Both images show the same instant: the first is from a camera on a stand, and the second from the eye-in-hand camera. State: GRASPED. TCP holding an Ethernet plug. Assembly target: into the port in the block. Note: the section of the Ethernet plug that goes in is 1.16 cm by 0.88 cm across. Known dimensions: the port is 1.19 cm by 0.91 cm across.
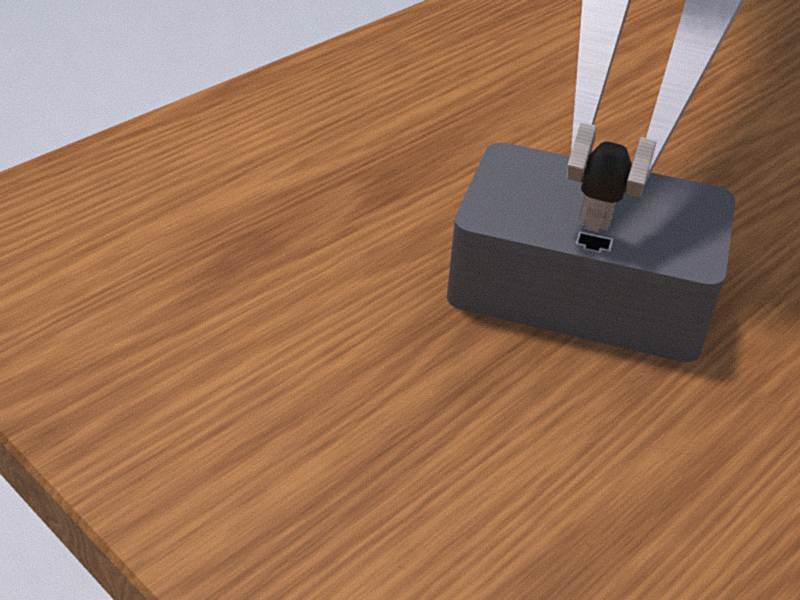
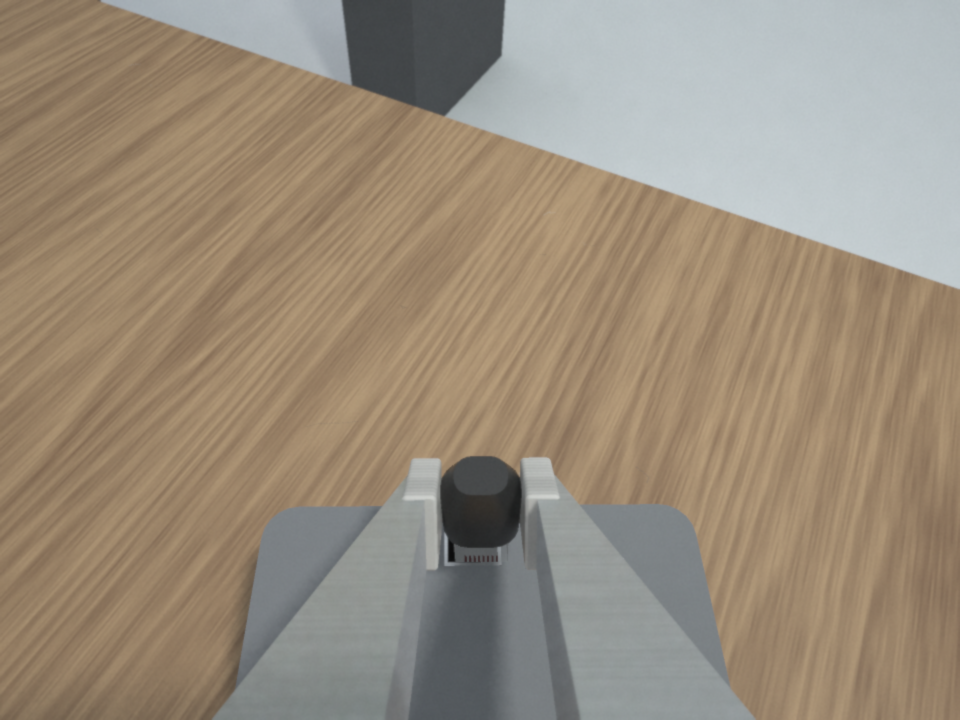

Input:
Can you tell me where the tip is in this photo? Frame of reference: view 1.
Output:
(594, 222)
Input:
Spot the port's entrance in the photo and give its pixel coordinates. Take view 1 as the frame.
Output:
(594, 241)
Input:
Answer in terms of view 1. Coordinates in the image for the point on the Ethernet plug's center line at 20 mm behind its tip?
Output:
(605, 180)
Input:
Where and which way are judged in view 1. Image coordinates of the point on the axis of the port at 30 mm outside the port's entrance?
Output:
(608, 176)
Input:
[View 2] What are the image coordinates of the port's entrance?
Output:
(472, 548)
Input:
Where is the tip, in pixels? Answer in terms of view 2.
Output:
(481, 548)
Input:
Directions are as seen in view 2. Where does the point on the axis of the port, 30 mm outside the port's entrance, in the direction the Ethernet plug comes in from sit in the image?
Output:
(477, 491)
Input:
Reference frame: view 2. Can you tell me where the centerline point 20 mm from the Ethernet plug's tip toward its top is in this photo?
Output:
(481, 508)
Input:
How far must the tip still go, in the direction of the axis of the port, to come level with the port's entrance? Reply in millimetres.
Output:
6.6 mm
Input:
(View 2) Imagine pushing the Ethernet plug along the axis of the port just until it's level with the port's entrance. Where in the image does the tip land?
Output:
(480, 559)
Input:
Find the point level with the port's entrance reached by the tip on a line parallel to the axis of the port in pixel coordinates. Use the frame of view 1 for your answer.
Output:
(591, 236)
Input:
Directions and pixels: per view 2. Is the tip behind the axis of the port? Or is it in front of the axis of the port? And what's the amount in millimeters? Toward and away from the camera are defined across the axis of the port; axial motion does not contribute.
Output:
In front, 2.5 mm
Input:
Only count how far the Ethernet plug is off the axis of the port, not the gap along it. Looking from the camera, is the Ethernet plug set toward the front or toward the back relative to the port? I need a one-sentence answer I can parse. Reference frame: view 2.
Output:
It is set toward the front.
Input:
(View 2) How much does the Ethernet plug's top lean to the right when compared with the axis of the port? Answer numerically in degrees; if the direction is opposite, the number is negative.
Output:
-2.5
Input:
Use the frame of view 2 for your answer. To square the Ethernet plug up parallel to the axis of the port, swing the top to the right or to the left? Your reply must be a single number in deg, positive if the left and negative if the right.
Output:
-2.5
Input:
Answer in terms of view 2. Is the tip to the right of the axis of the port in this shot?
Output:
Yes
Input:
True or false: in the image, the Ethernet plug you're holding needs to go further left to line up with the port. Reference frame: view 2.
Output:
True
